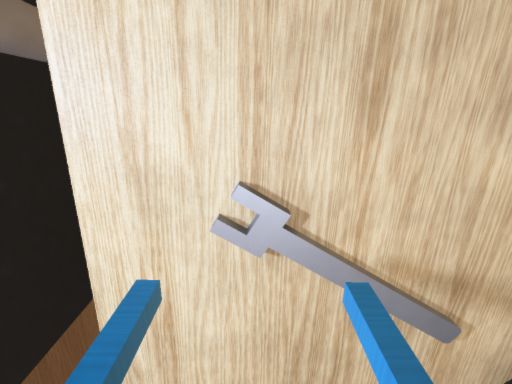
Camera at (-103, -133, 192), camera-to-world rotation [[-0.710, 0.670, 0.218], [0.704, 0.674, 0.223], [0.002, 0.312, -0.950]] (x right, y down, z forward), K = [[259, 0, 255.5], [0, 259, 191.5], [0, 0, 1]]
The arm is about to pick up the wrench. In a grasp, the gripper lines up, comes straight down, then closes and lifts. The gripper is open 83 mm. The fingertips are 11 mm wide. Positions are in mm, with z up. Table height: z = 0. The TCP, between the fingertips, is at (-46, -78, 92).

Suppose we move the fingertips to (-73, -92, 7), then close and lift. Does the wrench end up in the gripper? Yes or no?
No
